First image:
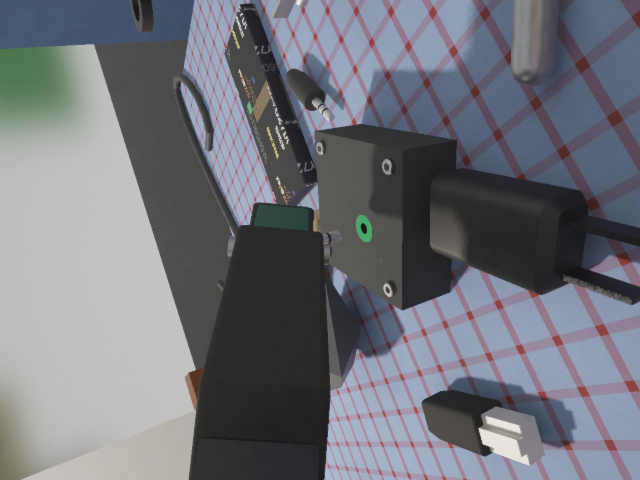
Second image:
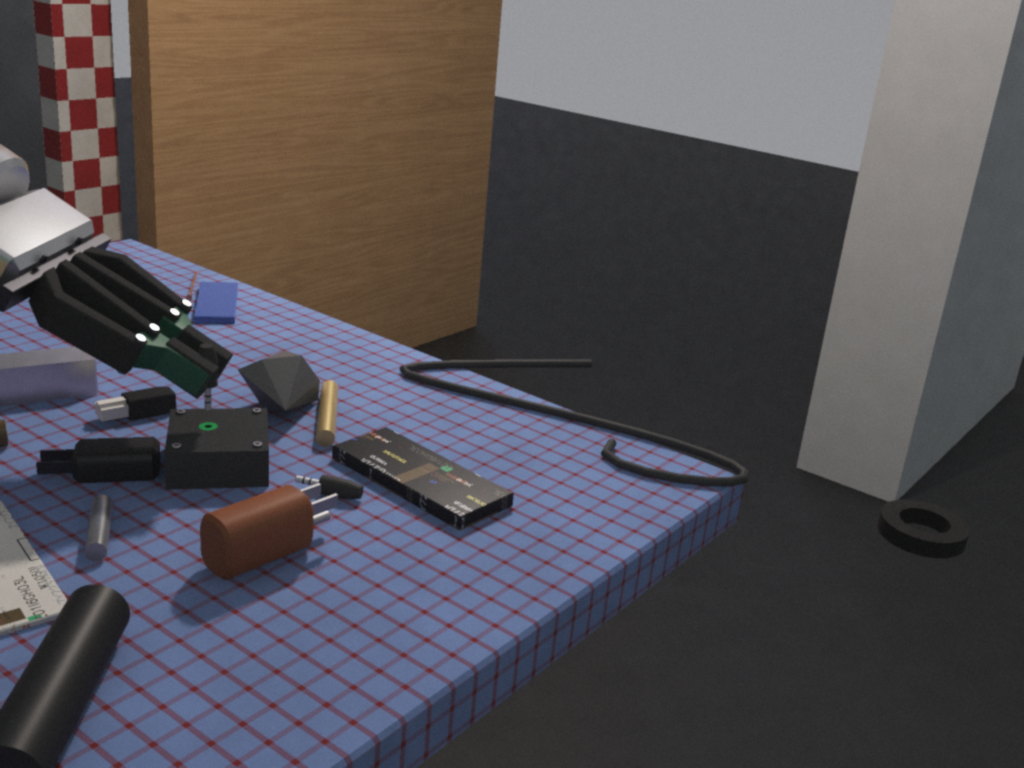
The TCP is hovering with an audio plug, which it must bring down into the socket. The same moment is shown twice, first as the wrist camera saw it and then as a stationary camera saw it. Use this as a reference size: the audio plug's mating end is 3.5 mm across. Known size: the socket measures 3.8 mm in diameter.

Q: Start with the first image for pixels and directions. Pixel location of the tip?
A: [339, 234]
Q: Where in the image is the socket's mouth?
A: [364, 228]
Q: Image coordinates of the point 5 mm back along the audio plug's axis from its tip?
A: [326, 238]
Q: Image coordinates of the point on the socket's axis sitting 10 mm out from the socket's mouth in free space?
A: [338, 235]
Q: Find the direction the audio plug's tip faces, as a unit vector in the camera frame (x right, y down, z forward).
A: [0.87, -0.23, 0.44]
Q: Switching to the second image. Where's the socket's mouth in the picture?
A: [208, 426]
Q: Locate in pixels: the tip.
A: [208, 409]
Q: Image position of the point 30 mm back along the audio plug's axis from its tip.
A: [207, 355]
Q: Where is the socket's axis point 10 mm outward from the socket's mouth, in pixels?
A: [207, 408]
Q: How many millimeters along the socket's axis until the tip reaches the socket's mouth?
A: 9.5 mm
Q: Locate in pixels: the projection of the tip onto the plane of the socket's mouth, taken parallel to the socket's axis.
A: [208, 426]
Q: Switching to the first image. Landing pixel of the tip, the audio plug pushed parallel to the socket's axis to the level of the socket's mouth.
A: [363, 228]
